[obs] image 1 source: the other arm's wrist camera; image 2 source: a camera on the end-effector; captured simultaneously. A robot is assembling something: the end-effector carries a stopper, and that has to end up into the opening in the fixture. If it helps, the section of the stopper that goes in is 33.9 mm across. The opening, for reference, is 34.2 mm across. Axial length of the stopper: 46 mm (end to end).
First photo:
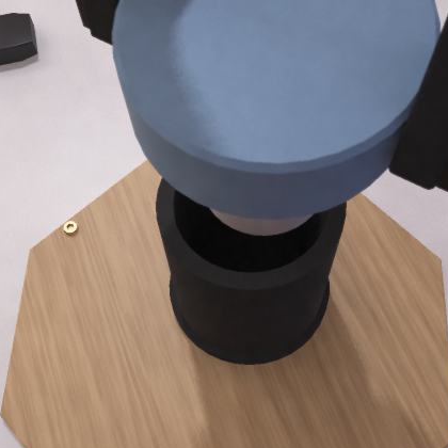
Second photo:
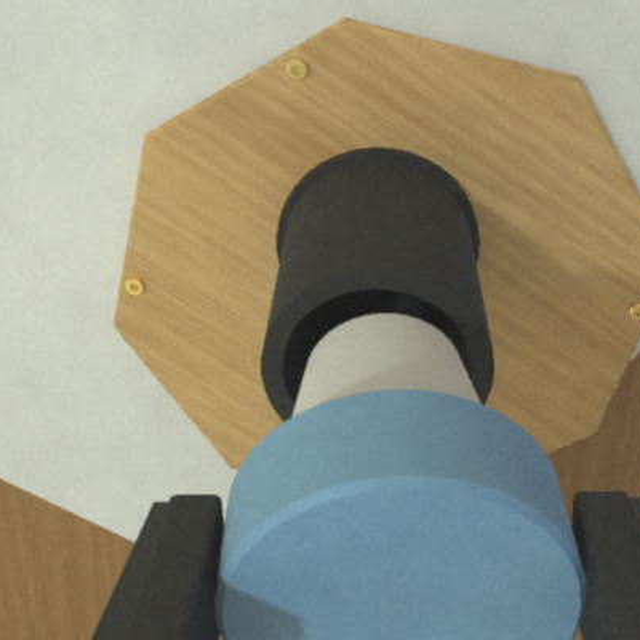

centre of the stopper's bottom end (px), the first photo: (263, 177)
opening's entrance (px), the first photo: (250, 202)
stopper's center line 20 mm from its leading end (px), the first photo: (267, 124)
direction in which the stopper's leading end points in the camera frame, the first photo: [0.06, 0.32, 0.95]
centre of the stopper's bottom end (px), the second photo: (383, 376)
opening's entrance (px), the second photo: (377, 370)
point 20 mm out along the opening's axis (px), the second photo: (377, 447)
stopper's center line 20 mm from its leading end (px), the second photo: (390, 464)
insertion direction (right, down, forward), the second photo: [0.02, -0.41, 0.91]
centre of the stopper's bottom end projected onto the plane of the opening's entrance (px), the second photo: (383, 355)
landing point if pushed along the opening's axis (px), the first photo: (262, 193)
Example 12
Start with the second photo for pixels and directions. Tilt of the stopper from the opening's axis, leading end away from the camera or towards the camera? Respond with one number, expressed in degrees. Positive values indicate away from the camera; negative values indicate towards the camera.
-4
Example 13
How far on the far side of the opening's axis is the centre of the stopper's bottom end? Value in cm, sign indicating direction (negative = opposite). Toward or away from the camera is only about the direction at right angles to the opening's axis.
-0.34
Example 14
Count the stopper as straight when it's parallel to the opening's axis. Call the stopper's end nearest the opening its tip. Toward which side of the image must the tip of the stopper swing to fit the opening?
Right
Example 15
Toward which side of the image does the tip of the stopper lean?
Left
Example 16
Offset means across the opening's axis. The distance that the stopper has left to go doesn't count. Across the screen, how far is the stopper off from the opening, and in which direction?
1.1 mm to the right
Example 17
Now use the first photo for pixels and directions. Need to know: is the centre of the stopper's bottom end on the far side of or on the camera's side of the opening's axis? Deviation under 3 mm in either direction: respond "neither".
neither
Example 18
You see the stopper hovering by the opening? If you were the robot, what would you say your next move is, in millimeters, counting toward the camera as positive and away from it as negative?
+2.4 mm
